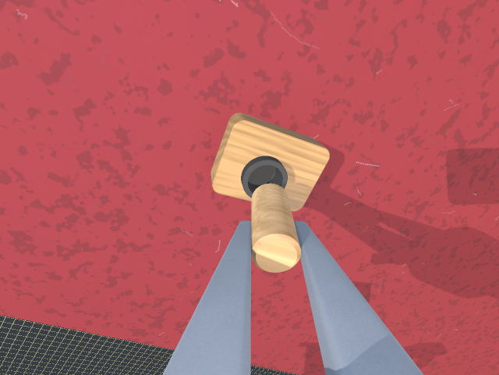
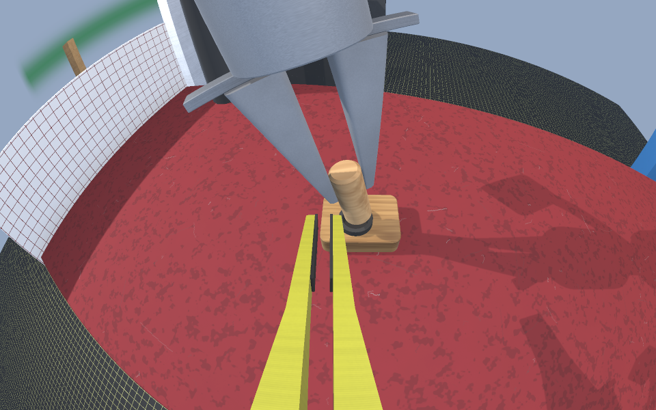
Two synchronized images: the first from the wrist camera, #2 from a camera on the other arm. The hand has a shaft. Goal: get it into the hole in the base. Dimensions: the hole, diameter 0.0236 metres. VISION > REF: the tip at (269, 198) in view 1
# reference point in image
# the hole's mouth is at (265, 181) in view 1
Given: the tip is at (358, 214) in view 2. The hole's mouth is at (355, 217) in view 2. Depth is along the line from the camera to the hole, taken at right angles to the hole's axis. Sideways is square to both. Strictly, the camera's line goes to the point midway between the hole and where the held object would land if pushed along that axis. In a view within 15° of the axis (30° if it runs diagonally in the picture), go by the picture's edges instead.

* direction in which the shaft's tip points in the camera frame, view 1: [0.01, -0.45, 0.89]
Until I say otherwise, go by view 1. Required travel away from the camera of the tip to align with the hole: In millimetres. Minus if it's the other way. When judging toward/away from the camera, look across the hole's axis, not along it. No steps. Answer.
-5.1
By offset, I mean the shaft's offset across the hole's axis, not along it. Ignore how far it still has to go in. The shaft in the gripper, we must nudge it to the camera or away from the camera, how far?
To the camera, 5.1 mm.
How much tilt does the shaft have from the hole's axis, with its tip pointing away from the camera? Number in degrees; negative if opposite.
7
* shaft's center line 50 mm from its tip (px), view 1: (275, 251)
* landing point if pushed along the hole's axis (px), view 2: (358, 222)
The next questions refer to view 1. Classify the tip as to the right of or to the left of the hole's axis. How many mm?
left, 2.2 mm
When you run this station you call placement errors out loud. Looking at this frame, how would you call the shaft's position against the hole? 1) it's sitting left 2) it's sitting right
1
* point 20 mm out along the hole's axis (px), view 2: (355, 203)
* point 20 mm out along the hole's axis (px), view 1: (273, 197)
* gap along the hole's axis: 11.8 mm
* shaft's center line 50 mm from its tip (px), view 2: (345, 173)
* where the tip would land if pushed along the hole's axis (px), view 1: (265, 188)
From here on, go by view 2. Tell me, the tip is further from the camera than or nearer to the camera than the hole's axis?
nearer
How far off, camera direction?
5.1 mm too close to the camera.
